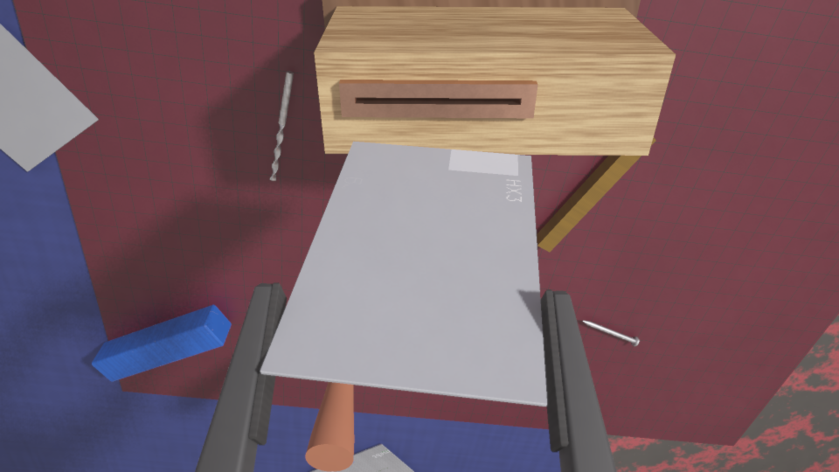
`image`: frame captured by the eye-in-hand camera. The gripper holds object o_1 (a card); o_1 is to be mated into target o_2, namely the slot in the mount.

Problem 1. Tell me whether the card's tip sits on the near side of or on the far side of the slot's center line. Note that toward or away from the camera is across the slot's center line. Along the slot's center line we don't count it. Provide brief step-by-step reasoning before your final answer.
Leading end at (441, 149), slot at (438, 101)
Gap along the axis ≈ 24.2 mm
Pushed straight in, it lands at (439, 116)
Its miss has a component of 15.2 px to the far side
Scale that way ≈ 2.81 px/mm
Offset = 15.2 / 2.81 = 5.4 mm
Answer: far side
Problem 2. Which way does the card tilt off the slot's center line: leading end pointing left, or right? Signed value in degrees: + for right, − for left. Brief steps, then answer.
Leading end at (441, 149)
50 mm back along its center line: (422, 259)
If it were straight, that would be at (446, 249)
The difference has a component of 24.1 px left
At about 4.29 px/mm, that's 24.1 / 4.29 = 5.6 mm
Its tail end leans asin(5.6 / 50) = 6° that way, so its leading end points right
Answer: 6
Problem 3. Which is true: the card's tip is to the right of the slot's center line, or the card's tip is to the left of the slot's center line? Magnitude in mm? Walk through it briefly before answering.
Leading end at (441, 149), slot at (438, 101)
Gap along the axis ≈ 24.2 mm
Pushed straight in, it lands at (439, 116)
Its miss has a component of 0.9 px right
Scale that way ≈ 2.99 px/mm
Offset = 0.9 / 2.99 = 0.3 mm
Answer: right, 0.3 mm
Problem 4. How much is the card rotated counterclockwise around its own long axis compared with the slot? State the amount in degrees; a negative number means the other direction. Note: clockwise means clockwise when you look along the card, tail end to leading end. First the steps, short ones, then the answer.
Across its leading end, its midline runs from (357, 142) to (526, 156)
Matched to the slot, that would run from (358, 144) to (526, 154)
So it's rolled about 1° clockwise
Answer: -1
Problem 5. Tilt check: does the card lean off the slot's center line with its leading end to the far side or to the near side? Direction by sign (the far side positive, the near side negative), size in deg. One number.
-3
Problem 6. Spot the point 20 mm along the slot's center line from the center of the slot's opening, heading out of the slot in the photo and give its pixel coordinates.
(439, 127)
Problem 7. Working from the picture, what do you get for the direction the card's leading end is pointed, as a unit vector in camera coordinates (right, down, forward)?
[0.12, -0.64, 0.76]
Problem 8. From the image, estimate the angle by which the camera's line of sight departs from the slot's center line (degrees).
23°
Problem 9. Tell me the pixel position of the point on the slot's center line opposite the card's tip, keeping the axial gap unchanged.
(439, 133)
